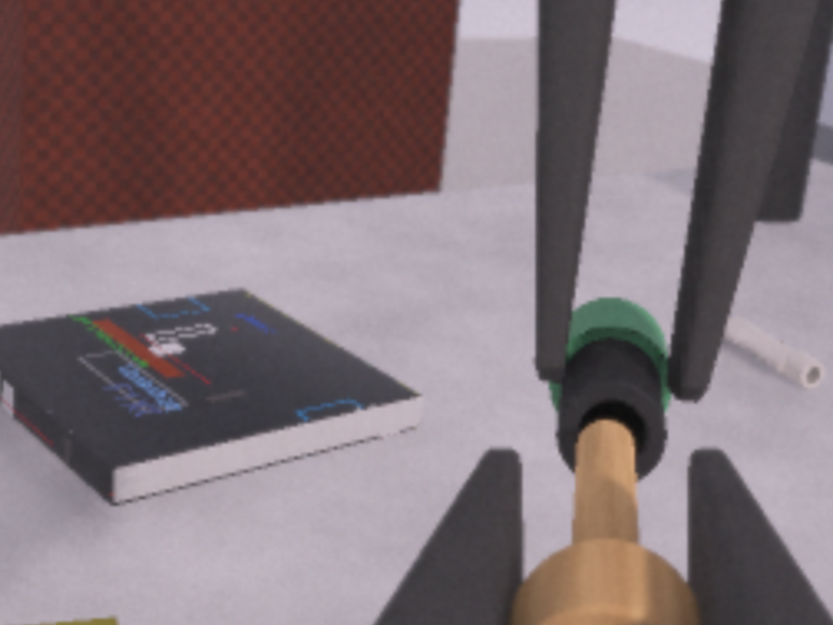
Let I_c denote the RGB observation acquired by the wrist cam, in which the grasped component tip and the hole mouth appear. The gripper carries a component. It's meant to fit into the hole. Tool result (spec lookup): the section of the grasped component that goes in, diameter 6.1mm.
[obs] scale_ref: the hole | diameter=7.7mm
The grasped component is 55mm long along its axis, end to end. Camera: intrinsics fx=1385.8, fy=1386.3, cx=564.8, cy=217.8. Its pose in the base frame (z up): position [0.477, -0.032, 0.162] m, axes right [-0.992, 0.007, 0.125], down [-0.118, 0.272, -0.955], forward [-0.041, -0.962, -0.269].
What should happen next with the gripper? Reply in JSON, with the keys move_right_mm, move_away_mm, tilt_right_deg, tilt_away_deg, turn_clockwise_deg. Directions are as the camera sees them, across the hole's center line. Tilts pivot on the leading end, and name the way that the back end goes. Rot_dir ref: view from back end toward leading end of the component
{"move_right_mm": 0.7, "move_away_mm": 0.0, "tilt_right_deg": 0, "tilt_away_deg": 0, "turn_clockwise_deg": 0}
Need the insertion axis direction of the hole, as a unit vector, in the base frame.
[-0.05, -0.99, -0.11]
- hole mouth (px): [611, 435]
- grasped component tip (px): [605, 447]
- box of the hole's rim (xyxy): [576, 402, 646, 469]
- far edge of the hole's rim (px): [611, 469]
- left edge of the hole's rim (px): [576, 436]
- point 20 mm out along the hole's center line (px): [612, 501]
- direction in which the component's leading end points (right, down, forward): [0.03, -0.16, 0.99]
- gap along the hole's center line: 3.9 mm
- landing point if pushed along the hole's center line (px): [605, 436]
